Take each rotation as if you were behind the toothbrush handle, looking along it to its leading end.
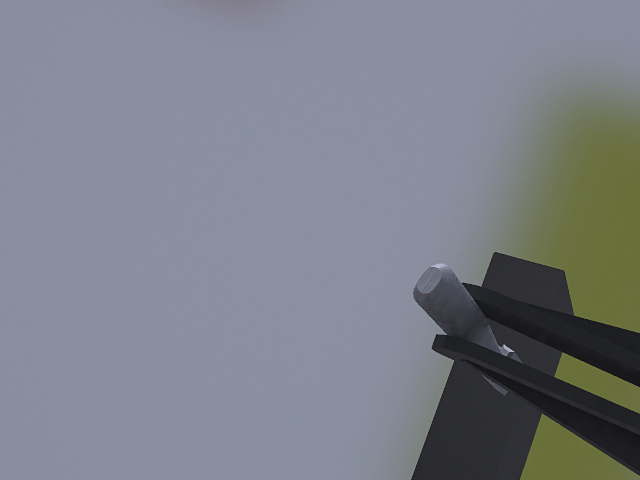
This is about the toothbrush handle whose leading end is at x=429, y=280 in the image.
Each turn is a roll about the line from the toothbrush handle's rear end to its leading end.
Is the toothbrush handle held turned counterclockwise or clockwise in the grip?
counterclockwise
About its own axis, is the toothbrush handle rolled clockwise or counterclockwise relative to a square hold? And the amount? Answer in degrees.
counterclockwise, 18°
